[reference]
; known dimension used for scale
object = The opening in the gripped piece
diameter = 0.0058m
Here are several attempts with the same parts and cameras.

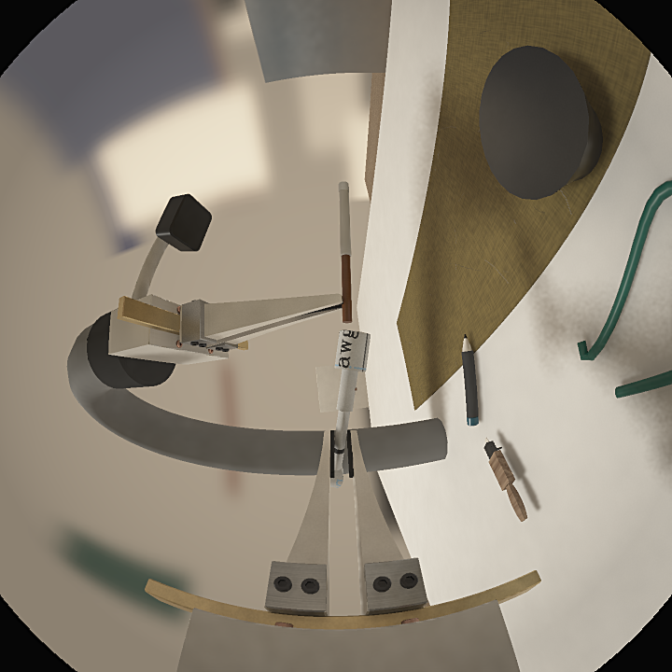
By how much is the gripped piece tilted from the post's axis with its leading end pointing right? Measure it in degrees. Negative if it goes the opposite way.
+9

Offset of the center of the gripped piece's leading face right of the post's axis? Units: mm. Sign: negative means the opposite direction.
+4.2

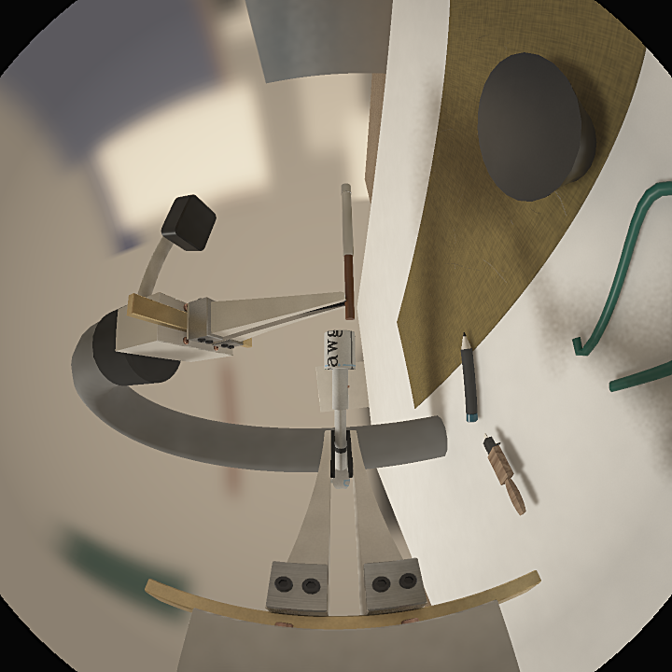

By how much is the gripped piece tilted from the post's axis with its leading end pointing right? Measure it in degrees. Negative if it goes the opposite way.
0

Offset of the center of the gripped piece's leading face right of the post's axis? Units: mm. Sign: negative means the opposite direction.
-6.1

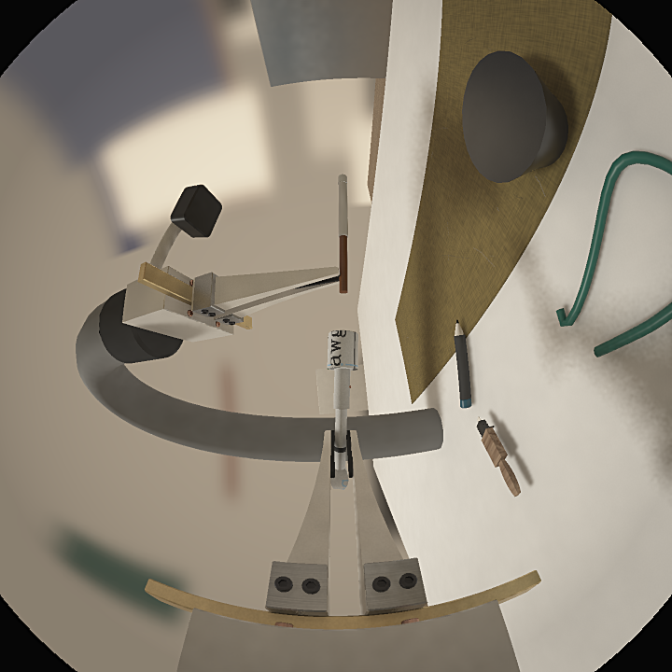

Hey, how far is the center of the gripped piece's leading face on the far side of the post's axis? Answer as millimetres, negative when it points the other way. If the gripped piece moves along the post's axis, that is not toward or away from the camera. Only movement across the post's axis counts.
-3.5

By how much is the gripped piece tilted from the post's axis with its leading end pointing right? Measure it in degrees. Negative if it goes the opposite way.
+1

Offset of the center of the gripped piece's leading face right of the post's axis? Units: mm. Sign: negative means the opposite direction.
-0.2

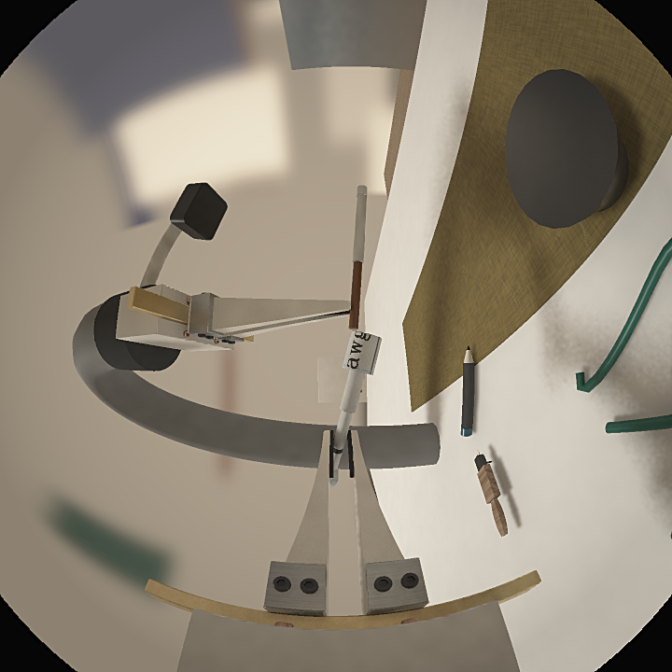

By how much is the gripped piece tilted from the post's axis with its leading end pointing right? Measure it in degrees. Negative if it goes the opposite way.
+10

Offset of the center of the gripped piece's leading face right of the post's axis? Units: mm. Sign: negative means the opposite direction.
+7.6

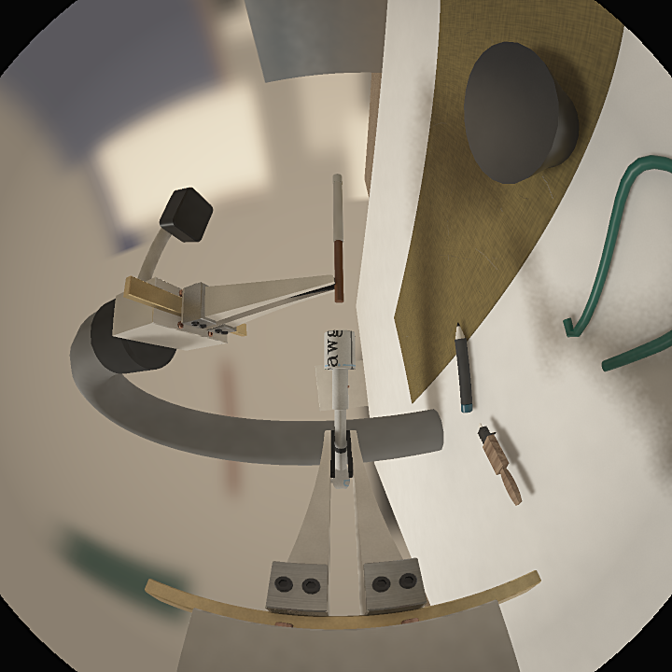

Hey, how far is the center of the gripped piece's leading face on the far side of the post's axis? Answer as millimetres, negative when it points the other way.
0.0

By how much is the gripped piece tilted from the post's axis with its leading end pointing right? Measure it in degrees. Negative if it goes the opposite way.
0

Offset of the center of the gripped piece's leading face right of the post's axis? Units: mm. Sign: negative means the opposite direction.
0.0

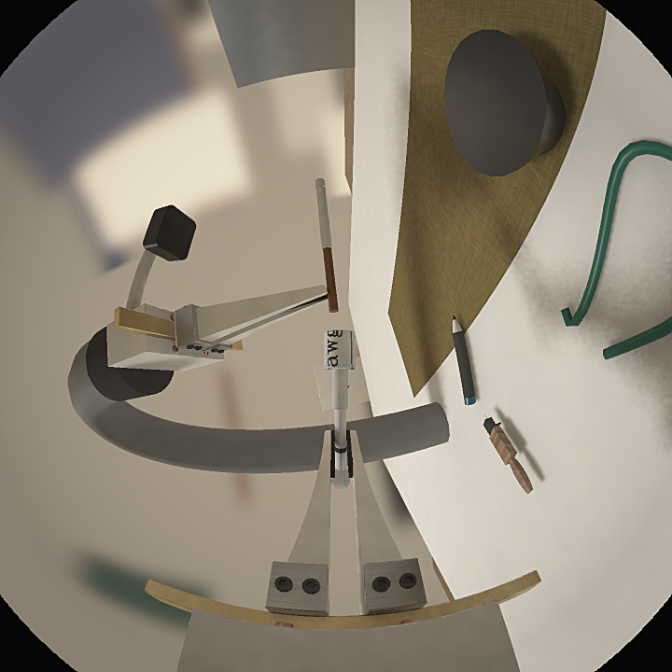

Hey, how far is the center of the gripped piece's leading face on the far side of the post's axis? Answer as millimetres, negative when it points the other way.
+1.3

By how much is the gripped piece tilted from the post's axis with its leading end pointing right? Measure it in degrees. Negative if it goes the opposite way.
+6

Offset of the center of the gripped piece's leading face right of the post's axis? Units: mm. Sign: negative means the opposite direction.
+1.9

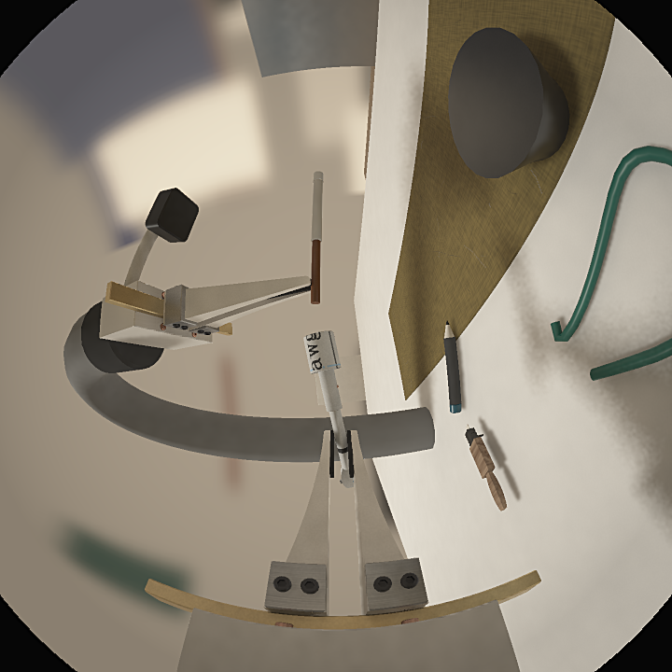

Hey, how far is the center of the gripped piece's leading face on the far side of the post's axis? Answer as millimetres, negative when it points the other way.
+0.8

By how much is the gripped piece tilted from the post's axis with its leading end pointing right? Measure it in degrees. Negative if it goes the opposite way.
-12

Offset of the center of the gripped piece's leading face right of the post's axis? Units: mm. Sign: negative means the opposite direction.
+1.8

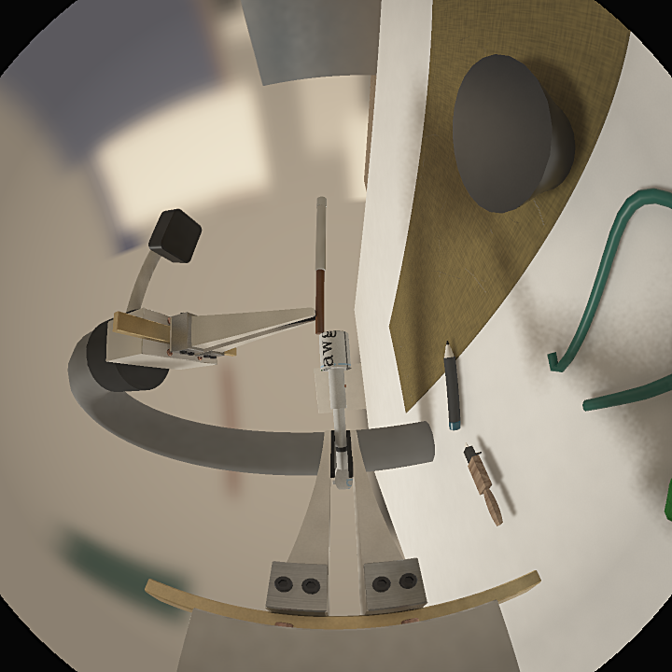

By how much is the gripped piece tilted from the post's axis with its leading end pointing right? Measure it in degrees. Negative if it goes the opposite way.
-3

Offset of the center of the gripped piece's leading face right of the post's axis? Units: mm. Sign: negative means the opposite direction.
+8.1
